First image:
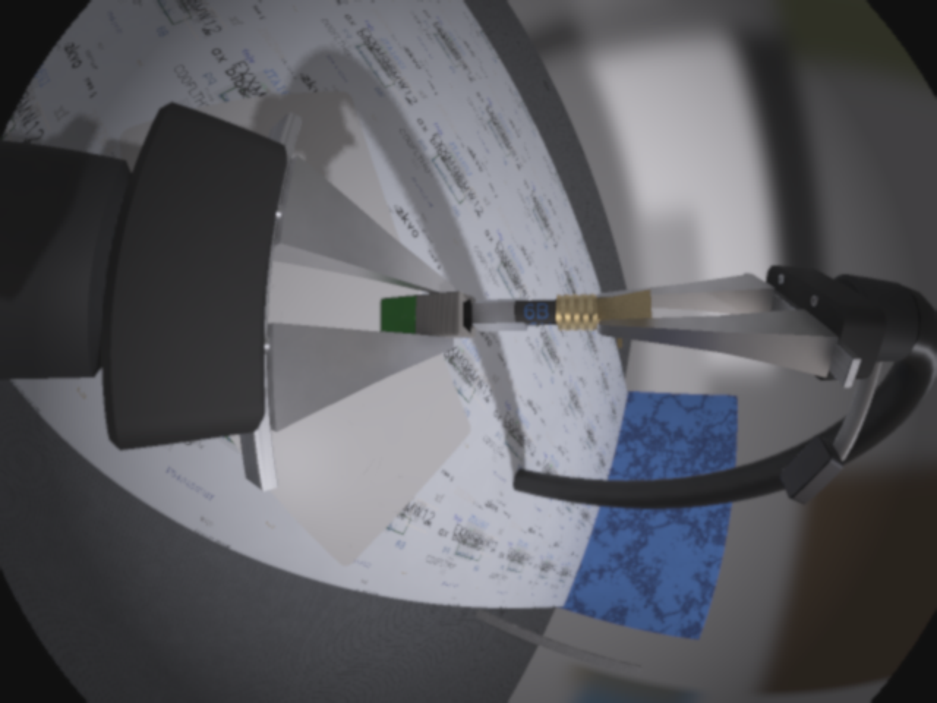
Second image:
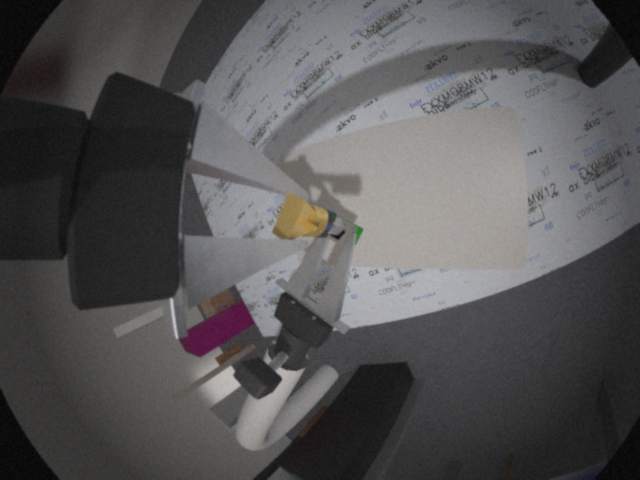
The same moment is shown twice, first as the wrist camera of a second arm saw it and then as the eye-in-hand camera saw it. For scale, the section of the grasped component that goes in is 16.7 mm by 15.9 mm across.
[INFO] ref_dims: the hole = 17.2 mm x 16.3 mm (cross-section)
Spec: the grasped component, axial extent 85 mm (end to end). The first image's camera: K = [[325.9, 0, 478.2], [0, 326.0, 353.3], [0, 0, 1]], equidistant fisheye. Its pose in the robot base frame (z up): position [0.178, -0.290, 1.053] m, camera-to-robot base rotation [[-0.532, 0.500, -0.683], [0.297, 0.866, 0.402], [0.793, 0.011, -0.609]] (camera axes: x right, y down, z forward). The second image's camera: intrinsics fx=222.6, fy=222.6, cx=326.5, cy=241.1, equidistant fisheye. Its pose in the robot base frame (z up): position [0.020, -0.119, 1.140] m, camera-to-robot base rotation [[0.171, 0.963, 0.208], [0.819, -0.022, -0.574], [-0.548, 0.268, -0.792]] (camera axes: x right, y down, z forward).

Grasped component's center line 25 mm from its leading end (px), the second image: (326, 224)
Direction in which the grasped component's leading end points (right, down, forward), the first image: [-0.94, 0.00, 0.33]
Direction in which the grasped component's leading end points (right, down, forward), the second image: [0.45, 0.01, 0.90]
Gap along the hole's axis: 2.7 mm
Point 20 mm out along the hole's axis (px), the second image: (328, 229)
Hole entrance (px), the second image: (336, 231)
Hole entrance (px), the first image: (468, 315)
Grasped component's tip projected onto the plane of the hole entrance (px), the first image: (471, 315)
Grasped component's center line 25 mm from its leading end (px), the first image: (524, 313)
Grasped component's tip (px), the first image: (476, 315)
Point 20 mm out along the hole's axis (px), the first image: (506, 314)
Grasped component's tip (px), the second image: (337, 226)
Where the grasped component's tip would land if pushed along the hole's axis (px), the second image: (338, 226)

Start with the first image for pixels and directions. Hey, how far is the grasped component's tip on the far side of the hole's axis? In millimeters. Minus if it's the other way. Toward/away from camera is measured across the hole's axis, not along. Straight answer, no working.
5.0
